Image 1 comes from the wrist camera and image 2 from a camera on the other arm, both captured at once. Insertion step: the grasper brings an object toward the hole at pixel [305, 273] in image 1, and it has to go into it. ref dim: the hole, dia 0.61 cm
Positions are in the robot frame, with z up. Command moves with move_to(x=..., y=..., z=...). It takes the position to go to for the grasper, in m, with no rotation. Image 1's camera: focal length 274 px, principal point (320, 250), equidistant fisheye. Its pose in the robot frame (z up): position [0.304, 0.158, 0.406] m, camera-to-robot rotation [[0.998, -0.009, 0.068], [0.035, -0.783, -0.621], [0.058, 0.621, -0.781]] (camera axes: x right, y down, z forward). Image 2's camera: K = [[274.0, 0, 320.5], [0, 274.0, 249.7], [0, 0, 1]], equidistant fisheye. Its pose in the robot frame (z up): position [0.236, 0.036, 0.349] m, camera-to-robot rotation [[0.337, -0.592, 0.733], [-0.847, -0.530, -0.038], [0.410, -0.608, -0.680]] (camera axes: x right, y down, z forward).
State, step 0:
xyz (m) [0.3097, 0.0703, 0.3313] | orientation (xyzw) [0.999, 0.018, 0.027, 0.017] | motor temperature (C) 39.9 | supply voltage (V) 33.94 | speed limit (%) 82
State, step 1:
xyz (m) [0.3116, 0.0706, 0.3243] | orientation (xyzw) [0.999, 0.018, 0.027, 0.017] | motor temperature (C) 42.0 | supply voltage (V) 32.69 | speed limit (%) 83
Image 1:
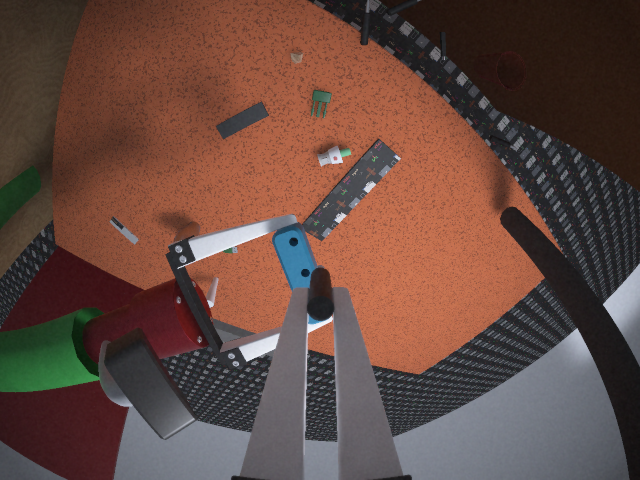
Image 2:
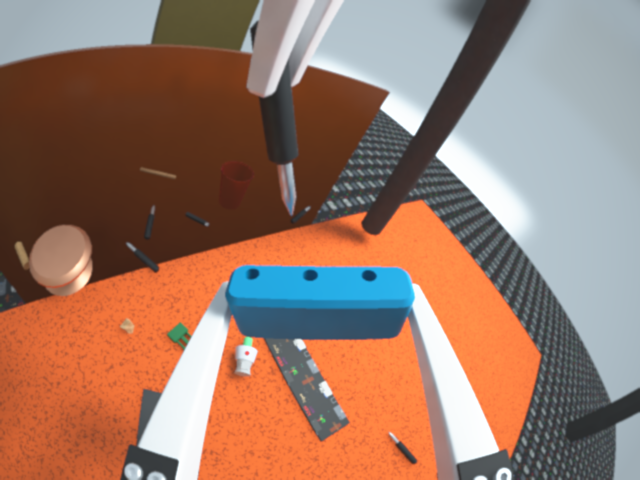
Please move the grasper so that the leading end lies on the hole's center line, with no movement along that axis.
move_to(x=0.3018, y=0.0603, z=0.3284)
